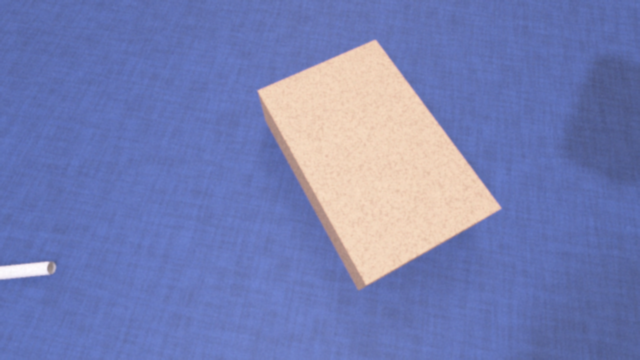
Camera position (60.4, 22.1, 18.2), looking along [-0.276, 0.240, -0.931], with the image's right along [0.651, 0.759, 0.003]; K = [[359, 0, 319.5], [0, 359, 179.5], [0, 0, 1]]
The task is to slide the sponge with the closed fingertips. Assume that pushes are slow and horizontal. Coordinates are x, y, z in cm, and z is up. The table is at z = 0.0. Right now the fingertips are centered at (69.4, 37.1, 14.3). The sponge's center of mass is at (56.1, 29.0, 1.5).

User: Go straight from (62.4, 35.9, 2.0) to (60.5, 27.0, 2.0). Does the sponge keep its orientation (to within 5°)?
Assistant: No
